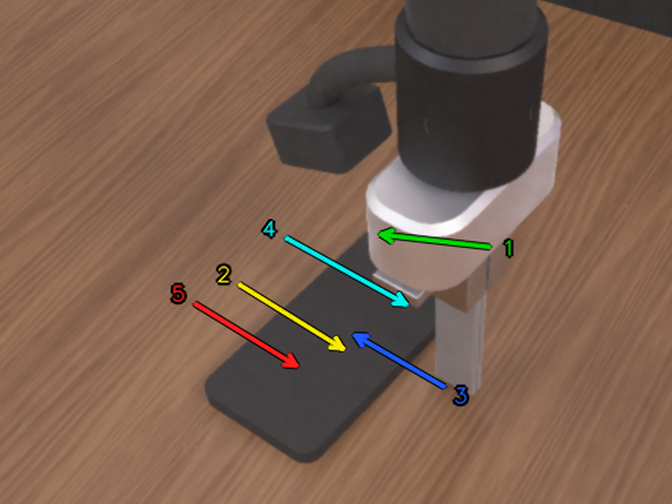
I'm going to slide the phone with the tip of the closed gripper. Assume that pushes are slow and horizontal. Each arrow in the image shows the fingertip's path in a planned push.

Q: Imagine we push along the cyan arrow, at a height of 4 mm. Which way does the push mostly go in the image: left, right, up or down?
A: right

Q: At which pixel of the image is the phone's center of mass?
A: [348, 333]

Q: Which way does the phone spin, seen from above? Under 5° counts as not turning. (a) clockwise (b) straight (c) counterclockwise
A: a
